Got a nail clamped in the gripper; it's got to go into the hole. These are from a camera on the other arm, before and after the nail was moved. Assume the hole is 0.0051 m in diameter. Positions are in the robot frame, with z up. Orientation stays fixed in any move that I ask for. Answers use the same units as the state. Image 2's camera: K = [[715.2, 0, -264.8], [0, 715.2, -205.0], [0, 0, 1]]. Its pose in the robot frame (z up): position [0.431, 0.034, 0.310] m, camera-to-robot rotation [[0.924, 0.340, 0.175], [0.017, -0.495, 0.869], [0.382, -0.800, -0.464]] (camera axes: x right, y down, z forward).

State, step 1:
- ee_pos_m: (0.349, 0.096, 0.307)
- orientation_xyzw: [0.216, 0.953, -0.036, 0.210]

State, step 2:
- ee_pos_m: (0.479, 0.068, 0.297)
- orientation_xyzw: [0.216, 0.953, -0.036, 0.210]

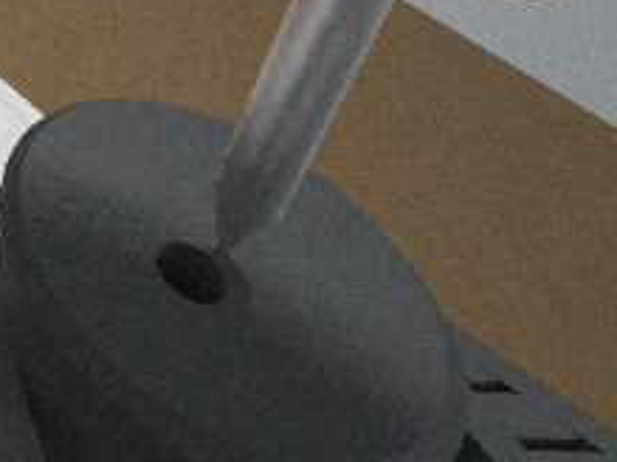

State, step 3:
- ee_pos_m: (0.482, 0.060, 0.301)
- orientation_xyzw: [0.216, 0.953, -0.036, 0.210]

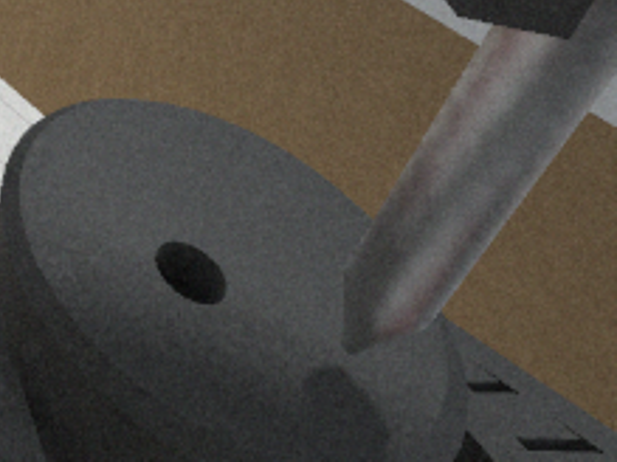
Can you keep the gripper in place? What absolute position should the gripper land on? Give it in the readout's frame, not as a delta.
(0.482, 0.060, 0.301)
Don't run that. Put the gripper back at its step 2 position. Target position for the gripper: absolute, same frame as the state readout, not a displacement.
(0.479, 0.068, 0.297)
